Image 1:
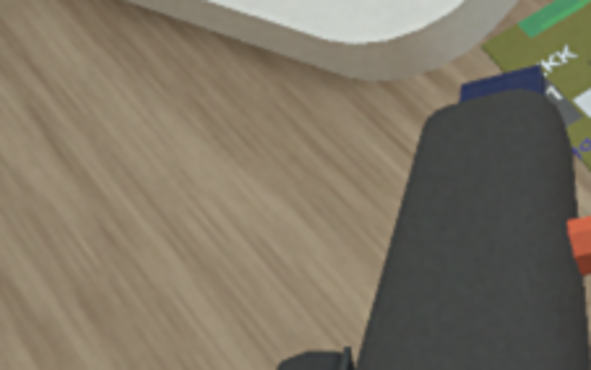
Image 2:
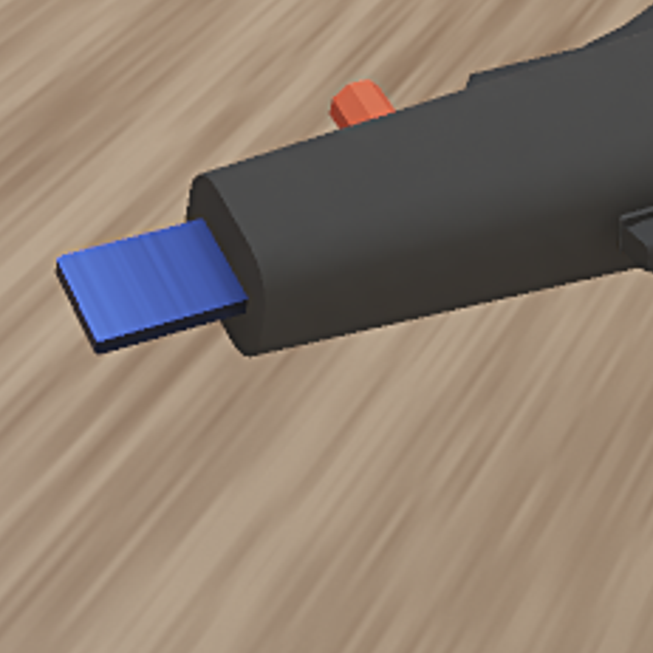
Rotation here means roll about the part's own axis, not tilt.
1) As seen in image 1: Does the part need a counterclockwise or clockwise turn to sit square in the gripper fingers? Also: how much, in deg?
clockwise, 15°
